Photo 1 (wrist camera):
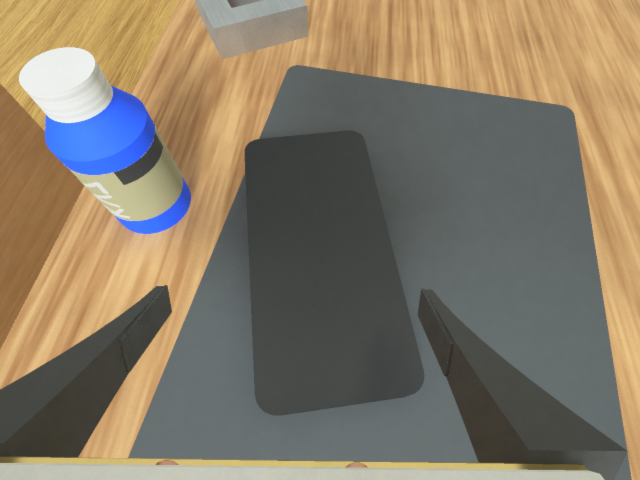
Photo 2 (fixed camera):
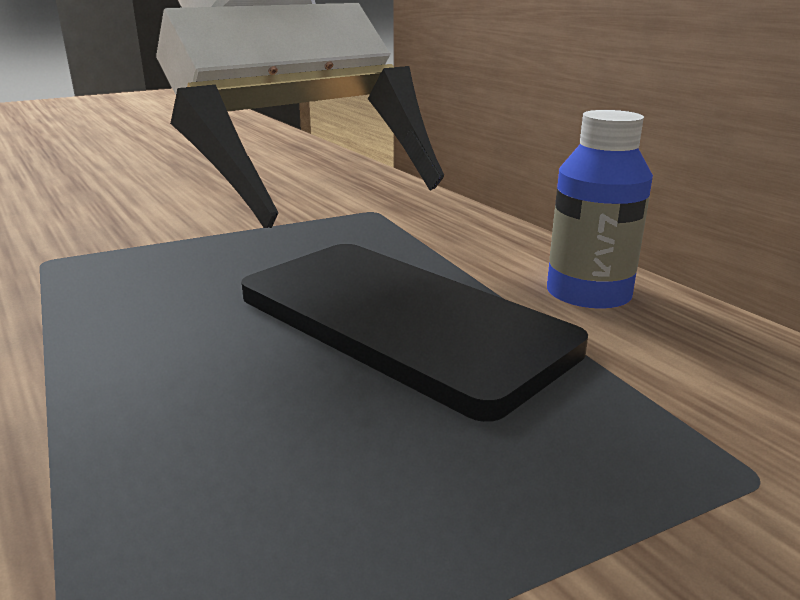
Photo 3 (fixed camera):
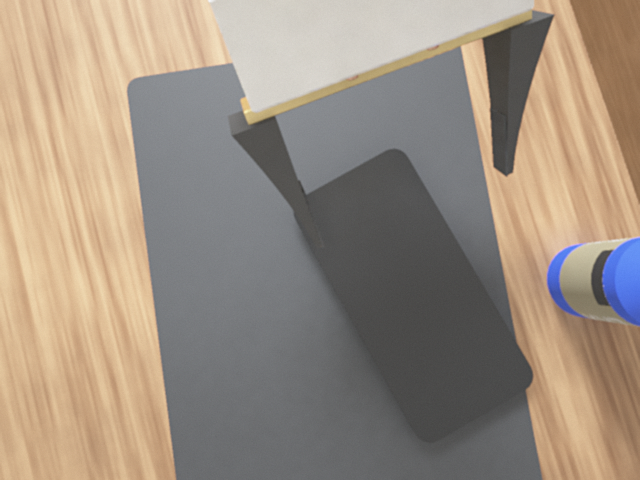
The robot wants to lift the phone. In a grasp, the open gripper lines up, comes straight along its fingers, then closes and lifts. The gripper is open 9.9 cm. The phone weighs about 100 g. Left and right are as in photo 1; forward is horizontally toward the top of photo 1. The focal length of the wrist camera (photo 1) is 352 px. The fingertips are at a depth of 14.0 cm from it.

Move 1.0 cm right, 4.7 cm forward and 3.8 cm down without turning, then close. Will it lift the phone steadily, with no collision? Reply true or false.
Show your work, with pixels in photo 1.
Open fingertips: [230, 239] and [408, 242]
Their height above the table: 1.0 cm
Way in: clear.
The fingers overlap it by 0.7 cm from their tips.
Width at the pads: 7.9 cm
Once gripped, the pads press on it about 10° from head-on.
Weight: about 100 g
Center of mass: [319, 247]
The pads can hold that.
Answer: true
